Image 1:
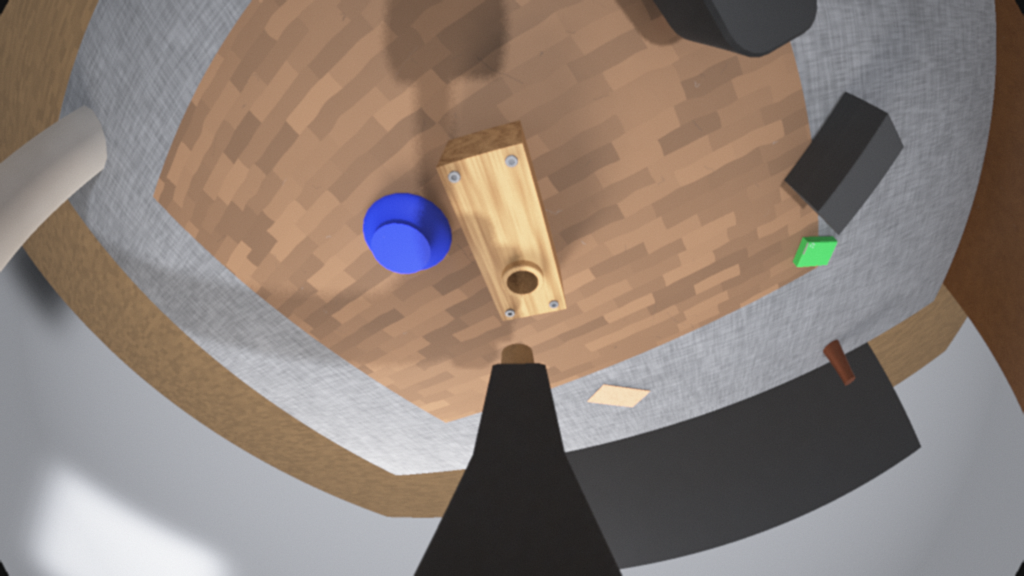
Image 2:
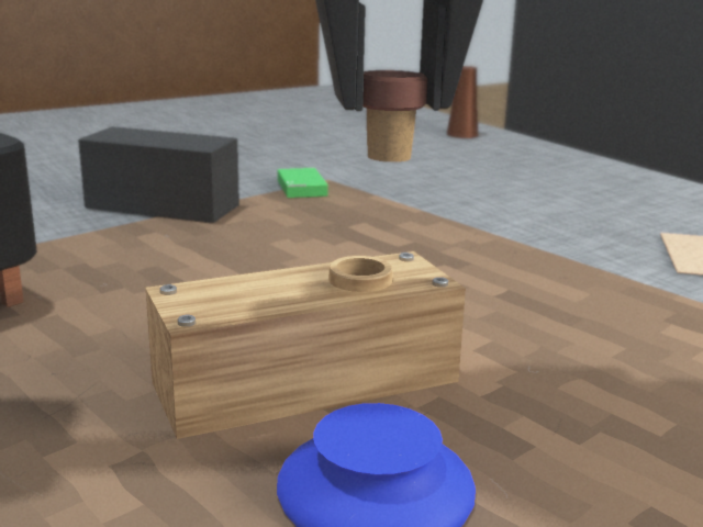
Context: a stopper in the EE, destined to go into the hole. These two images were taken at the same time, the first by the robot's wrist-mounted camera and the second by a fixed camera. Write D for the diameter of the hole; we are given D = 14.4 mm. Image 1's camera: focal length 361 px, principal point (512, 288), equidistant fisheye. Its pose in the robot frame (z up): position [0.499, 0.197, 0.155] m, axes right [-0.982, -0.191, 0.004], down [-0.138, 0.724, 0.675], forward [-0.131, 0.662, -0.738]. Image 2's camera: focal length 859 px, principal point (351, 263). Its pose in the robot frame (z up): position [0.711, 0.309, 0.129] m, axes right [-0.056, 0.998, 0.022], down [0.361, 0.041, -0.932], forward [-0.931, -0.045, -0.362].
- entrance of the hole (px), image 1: (522, 282)
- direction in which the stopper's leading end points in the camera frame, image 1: [-0.04, -0.68, 0.73]
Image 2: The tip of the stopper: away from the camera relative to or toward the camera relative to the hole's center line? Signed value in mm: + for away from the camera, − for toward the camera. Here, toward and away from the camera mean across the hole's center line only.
-1.7
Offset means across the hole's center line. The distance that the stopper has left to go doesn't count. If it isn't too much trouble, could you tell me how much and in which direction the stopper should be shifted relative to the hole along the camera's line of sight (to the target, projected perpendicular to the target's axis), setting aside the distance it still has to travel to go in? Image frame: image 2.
1.7 mm away from the camera
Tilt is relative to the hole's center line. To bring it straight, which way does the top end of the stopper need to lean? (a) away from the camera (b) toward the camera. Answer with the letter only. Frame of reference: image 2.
b
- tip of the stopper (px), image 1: (517, 353)
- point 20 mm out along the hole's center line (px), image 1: (523, 315)
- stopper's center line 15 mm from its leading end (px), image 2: (391, 103)
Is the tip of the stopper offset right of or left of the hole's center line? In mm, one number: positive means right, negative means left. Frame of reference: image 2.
7.1
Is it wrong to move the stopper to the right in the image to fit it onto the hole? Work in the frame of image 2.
Yes
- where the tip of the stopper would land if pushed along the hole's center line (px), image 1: (516, 293)
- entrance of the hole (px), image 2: (360, 266)
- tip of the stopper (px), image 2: (389, 157)
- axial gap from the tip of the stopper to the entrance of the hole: 34.0 mm
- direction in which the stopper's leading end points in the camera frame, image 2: [-0.03, 0.94, 0.33]
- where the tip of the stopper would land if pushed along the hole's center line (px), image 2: (384, 269)
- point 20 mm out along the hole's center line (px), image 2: (362, 202)
